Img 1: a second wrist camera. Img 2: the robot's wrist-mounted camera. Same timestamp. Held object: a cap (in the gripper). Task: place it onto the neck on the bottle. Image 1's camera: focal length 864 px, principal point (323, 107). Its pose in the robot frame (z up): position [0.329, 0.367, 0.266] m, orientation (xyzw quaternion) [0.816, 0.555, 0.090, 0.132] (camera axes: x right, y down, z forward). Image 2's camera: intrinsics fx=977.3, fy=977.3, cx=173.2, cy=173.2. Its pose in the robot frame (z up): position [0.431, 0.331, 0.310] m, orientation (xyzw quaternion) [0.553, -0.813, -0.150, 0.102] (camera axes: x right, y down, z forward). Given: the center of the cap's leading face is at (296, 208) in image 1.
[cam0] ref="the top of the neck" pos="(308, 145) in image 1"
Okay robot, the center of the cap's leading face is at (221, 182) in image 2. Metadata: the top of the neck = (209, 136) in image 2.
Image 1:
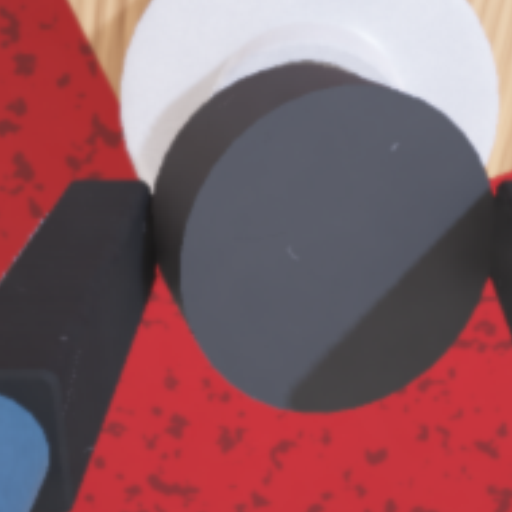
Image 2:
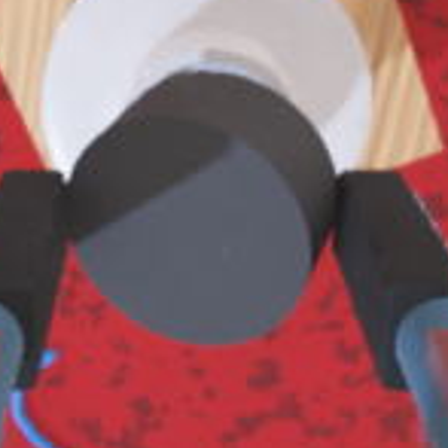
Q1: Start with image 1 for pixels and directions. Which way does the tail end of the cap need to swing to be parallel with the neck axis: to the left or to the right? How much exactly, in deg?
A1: left, 21 degrees

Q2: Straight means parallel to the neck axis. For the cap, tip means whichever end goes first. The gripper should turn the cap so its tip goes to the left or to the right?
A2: So the tip goes to the right.

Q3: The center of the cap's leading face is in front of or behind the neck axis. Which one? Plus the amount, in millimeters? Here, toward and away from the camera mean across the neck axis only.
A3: behind, 0.1 mm

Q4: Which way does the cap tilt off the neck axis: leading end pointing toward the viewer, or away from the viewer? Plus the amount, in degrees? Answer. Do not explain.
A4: away, 9 degrees

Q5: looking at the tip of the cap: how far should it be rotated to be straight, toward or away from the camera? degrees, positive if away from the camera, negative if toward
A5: -9°

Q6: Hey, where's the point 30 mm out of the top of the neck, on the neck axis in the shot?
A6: (304, 228)

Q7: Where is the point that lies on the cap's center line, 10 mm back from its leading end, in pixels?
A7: (323, 231)

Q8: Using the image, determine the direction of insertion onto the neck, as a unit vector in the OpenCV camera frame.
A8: [0.00, -0.31, 0.95]

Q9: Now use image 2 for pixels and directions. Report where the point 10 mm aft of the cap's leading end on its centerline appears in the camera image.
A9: (201, 210)

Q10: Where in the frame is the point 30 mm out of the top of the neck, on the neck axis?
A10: (215, 196)

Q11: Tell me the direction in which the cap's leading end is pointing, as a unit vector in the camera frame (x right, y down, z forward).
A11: [0.37, -0.44, 0.82]

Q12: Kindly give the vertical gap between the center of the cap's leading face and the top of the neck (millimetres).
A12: 23.9 mm

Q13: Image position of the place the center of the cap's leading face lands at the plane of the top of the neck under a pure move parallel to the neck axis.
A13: (215, 135)

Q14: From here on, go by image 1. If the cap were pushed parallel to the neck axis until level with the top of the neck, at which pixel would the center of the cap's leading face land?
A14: (300, 145)

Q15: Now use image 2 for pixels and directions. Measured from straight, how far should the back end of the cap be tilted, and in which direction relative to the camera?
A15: 5°, toward the camera

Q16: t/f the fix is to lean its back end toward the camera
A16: true
